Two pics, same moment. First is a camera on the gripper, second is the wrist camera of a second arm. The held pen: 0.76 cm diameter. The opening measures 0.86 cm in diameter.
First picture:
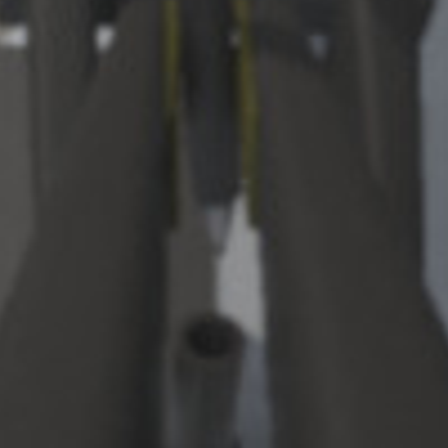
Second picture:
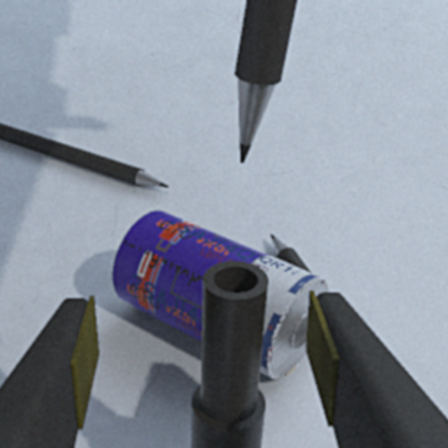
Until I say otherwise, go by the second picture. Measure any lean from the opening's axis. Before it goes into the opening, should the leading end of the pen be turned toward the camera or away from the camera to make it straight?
away

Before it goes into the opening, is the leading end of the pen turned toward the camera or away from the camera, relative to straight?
toward

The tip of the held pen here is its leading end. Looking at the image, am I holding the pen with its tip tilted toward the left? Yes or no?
Yes

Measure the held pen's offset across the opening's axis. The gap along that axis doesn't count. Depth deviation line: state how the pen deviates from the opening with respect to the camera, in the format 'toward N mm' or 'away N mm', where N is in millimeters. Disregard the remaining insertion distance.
away 2.2 mm

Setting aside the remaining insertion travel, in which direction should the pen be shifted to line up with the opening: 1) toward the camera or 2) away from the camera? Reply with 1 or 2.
1

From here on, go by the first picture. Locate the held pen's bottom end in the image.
[221, 256]

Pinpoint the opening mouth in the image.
[210, 339]

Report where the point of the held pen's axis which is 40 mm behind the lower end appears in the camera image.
[207, 57]

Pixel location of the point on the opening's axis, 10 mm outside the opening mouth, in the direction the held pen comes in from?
[214, 300]

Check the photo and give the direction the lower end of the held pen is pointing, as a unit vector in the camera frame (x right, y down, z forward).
[0.09, 0.74, 0.67]

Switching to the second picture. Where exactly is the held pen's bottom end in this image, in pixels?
[242, 162]

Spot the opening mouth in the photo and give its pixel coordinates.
[235, 279]

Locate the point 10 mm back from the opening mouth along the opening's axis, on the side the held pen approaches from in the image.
[238, 234]

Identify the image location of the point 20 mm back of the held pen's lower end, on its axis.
[264, 42]

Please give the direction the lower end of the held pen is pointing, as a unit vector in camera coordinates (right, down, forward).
[-0.10, 0.76, 0.64]

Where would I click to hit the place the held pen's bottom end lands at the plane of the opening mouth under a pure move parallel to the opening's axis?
[235, 272]

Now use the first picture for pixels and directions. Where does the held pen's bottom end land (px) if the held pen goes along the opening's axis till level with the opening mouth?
[211, 349]
